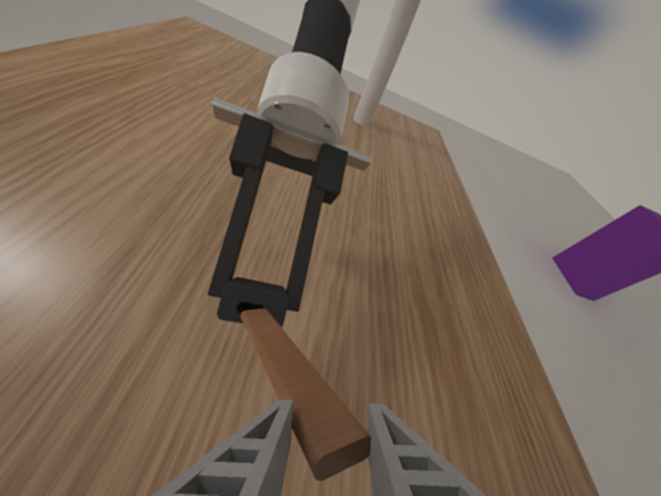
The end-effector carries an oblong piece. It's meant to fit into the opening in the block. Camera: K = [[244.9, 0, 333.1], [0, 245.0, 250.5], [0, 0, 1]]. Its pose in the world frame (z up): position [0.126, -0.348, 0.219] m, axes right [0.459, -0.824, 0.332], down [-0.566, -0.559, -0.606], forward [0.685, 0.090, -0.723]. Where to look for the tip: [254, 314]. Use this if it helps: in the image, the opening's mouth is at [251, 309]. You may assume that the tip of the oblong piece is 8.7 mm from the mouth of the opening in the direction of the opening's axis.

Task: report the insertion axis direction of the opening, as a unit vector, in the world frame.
[0.55, 0.30, -0.78]
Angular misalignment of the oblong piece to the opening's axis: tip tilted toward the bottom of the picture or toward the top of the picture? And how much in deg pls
up, 4°
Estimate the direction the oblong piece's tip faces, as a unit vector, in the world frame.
[0.43, 0.52, -0.74]
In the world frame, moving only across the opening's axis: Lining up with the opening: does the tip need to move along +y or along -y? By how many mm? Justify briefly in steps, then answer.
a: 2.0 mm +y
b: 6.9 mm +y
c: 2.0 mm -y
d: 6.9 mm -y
Move right ≈ -2.3 mm, along [0.62, -0.77, 0.14]
Move toward the bottom of the picture ≈ -0.4 mm, along [-0.56, -0.56, -0.61]
y: -2.3 × -0.77 + -0.4 × -0.56 = 2.0 mm
So: a
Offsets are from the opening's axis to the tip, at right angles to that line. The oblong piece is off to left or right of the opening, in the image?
Right
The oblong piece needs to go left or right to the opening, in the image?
Left
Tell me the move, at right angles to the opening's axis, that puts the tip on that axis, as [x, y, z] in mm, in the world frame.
[-1.2, 2.0, -0.1]
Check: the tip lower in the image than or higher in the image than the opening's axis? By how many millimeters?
lower, 0.4 mm
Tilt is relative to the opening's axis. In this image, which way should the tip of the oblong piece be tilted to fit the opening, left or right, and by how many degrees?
Right, 14 degrees
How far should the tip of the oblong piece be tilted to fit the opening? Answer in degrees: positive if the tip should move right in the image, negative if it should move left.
+14°
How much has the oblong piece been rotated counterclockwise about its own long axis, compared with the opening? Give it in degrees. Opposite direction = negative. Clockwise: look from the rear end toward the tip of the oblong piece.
+14
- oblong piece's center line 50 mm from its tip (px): [283, 360]
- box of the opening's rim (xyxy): [236, 302, 265, 317]
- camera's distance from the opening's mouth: 14.4 cm
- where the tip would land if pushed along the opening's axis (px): [255, 310]
